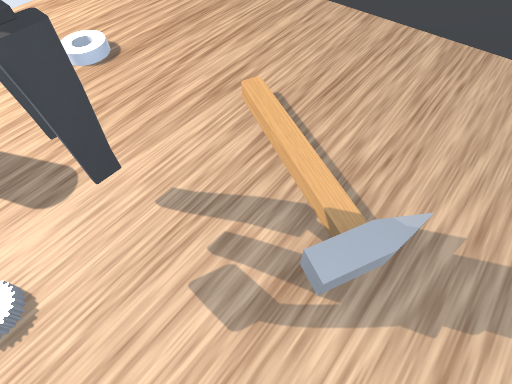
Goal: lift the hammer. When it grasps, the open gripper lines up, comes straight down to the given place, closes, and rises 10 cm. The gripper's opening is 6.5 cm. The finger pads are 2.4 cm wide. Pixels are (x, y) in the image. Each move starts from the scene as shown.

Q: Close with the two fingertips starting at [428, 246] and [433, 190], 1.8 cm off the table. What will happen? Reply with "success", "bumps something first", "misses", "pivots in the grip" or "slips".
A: slips

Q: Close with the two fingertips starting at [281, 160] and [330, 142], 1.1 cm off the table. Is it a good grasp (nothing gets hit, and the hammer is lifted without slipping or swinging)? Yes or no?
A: No
